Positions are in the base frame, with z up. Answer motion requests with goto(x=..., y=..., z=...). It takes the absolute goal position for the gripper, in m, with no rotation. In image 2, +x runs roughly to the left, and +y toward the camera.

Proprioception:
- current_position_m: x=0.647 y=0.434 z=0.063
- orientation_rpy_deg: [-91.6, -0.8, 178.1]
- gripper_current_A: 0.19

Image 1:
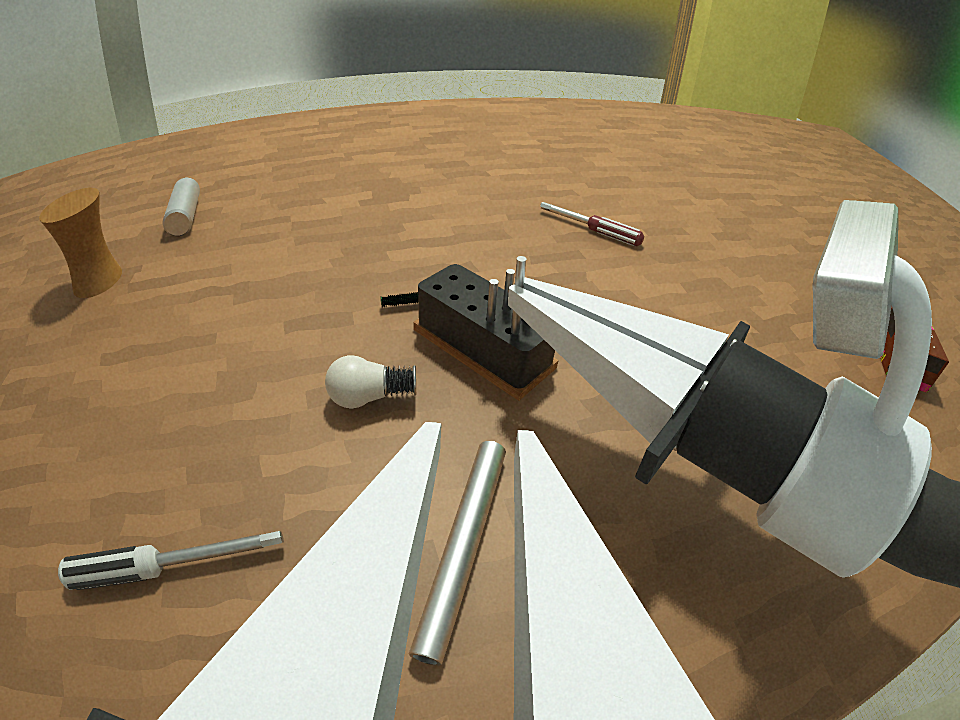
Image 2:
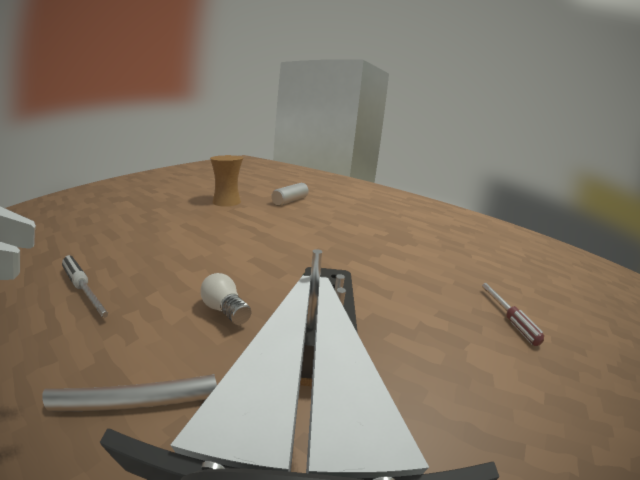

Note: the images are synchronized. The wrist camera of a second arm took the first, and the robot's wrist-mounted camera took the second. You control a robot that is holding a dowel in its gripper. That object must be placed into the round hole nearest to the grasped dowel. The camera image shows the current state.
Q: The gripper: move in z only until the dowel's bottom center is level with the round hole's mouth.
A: goto(x=0.647, y=0.434, z=0.061)
